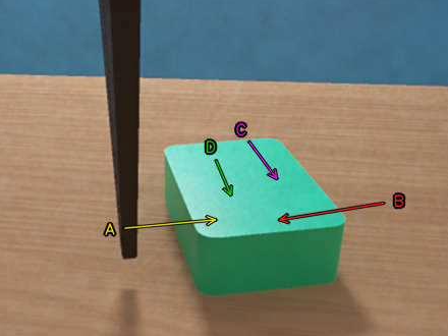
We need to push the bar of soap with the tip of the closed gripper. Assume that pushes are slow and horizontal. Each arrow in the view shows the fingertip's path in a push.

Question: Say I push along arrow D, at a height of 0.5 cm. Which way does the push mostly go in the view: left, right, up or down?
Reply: down

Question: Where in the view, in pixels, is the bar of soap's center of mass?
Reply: [243, 207]

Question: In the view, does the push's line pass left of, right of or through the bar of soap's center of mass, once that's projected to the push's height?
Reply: Through it

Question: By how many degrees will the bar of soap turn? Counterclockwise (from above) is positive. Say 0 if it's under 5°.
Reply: 0
